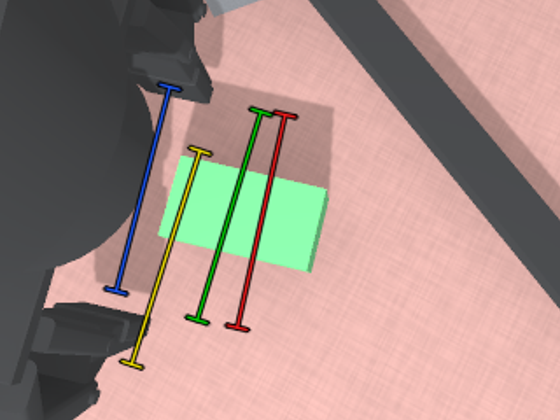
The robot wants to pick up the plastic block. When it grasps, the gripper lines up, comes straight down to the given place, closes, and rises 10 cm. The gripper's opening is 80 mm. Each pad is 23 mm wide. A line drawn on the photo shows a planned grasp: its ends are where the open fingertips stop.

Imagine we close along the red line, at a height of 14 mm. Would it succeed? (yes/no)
yes
